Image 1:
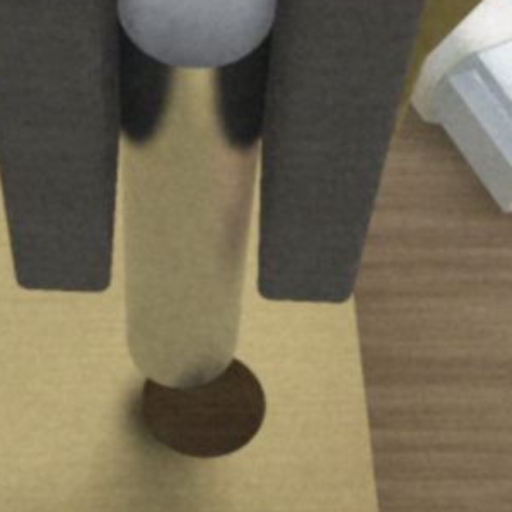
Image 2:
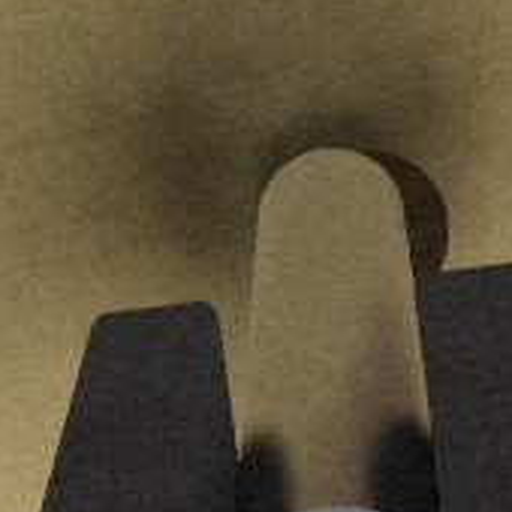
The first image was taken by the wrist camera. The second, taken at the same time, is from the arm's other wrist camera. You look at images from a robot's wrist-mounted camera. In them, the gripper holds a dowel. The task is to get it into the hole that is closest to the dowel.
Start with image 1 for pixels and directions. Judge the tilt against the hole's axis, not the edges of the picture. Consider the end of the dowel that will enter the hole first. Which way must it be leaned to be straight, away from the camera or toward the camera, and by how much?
Toward the camera, 7.2°

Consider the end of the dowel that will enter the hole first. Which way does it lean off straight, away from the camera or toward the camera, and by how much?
Away from the camera, 7.2°

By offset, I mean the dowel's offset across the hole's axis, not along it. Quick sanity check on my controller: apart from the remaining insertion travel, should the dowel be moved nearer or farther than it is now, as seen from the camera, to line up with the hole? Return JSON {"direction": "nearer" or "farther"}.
{"direction": "nearer"}

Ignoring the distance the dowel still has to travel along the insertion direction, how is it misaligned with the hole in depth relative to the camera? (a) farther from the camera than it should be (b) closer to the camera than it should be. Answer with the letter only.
a

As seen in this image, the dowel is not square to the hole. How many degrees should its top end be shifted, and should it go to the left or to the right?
1.6 degrees, to the right

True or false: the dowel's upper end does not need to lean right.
false

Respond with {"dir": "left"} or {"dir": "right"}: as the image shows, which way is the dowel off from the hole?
{"dir": "left"}
